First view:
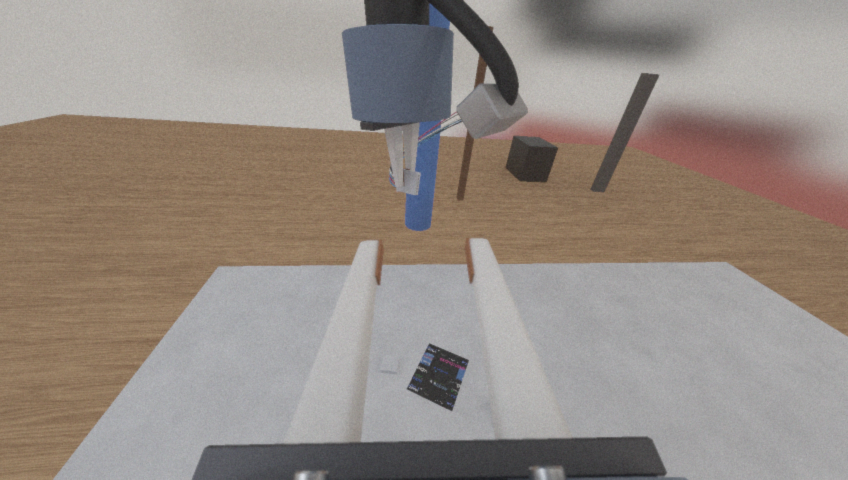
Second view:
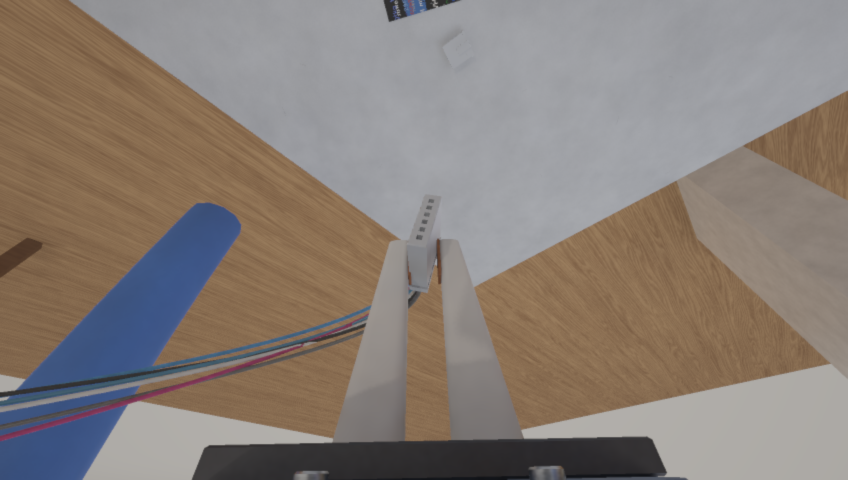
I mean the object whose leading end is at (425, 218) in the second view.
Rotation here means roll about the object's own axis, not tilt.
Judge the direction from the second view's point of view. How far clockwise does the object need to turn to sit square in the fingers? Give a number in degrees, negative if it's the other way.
-14.3

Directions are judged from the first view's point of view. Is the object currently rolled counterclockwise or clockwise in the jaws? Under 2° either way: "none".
Clockwise

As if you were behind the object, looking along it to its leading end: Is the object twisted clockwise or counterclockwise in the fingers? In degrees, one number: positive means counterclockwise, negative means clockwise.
14.3

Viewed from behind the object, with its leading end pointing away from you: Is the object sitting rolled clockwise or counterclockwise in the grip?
Counterclockwise
